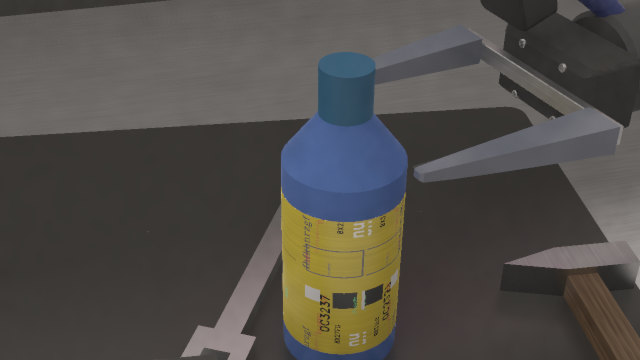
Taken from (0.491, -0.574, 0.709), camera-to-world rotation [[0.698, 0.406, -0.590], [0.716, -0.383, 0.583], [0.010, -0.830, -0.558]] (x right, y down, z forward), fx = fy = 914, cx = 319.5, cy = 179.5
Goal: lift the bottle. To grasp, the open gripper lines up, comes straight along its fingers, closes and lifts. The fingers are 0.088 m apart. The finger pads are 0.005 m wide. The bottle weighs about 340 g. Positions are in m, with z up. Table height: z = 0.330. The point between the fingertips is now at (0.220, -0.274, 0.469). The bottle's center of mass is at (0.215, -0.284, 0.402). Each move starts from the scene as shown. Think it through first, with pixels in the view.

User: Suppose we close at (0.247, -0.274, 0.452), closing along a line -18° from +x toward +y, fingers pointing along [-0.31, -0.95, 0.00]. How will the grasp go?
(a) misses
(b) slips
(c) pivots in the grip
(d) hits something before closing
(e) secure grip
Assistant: Open fingertips: (360, 138) and (449, 226)
Their height above the table: 0.122 m
Way in: a finger hits the bottle at (375, 130).
Answer: d

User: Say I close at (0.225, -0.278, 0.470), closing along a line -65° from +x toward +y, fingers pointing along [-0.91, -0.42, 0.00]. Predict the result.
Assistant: Open fingertips: (336, 177) and (390, 94)
Their height above the table: 0.140 m
Way in: clear.
The fingers overlap it by 0.012 m from their tips.
They meet a corner or a slope.
That's too steep for friction to hold.
Answer: It slips out of the fingers as they lift.

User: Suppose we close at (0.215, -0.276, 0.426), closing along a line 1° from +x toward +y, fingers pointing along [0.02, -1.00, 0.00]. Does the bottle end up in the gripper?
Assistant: Open fingertips: (295, 163) and (415, 229)
Their height above the table: 0.096 m
Way in: clear.
The fingers overlap it by 0.025 m from their tips.
Width at the pads: 0.063 m
Once gripped, the pads press on it about 15° from head-on.
Weight: about 340 g
Center of mass: (341, 236)
The pads can hold that.
Answer: Yes

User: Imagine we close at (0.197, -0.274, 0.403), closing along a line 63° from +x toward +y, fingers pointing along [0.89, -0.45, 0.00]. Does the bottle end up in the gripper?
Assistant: Open fingertips: (255, 226) and (403, 200)
Their height above the table: 0.073 m
Way in: clear.
The fingers overlap it by 0.012 m from their tips.
They meet a corner or a slope.
That's too steep for friction to hold.
Answer: No.

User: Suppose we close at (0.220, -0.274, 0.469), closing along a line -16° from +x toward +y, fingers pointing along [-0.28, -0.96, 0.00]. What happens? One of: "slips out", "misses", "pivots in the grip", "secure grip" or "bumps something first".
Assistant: Open fingertips: (323, 91) and (411, 170)
Their height above the table: 0.139 m
Way in: clear.
The fingers overlap it by 0.012 m from their tips.
They meet a corner or a slope.
That's too steep for friction to hold.
Answer: slips out

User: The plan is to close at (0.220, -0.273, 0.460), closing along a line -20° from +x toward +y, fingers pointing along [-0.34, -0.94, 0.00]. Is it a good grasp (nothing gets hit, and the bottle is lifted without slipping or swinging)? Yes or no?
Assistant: Open fingertips: (329, 104) and (405, 186)
Their height above the table: 0.130 m
Way in: clear.
The fingers overlap it by 0.018 m from their tips.
They meet a corner or a slope.
That's too steep for friction to hold.
Answer: No
